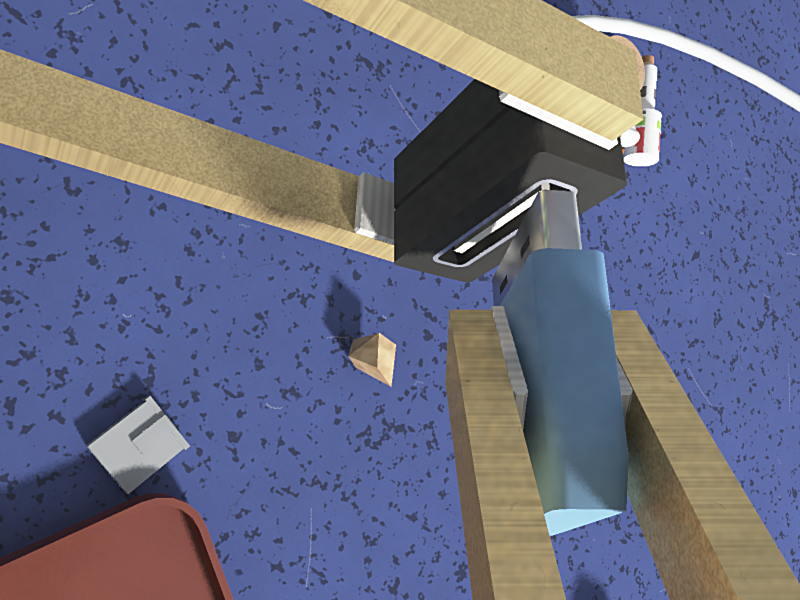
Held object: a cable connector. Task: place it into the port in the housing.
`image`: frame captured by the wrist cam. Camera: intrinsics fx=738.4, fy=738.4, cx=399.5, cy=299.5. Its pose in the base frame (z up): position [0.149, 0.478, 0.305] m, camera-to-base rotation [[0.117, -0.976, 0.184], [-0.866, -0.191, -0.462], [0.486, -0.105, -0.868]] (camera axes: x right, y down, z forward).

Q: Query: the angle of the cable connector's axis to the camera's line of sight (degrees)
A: 63.0

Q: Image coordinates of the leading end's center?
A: [529, 240]

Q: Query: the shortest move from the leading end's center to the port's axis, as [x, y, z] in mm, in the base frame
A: [-2.1, -1.3, -8.6]

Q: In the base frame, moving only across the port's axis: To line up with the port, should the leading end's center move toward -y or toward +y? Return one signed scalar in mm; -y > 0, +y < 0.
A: 1.3

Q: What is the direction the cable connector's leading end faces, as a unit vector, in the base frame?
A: [0.97, 0.00, -0.24]

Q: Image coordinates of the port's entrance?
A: [498, 228]

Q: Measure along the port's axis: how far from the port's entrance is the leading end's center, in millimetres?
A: 6.7 mm

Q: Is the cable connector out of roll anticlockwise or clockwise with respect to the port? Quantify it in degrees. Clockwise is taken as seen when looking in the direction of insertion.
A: 24.2° anticlockwise

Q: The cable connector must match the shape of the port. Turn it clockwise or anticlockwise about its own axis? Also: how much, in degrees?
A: 24.2° clockwise

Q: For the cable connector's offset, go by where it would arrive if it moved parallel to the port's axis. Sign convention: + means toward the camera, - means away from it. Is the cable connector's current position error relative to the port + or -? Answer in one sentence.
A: The error is +.

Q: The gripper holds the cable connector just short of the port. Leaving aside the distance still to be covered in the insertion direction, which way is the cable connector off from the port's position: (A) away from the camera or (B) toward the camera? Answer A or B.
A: B

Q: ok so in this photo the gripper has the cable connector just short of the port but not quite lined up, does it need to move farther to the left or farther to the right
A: farther to the left

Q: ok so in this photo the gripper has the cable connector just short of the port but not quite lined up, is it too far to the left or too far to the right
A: too far to the right

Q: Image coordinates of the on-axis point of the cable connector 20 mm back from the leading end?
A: [539, 362]

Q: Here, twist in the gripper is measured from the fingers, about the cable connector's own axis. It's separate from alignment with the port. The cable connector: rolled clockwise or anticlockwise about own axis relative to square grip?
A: Clockwise

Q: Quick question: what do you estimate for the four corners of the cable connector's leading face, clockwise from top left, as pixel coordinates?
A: [538, 188], [577, 190], [521, 281], [490, 280]

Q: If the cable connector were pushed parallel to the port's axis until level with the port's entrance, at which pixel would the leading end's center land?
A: [526, 203]

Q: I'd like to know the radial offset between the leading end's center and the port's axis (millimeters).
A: 8.9
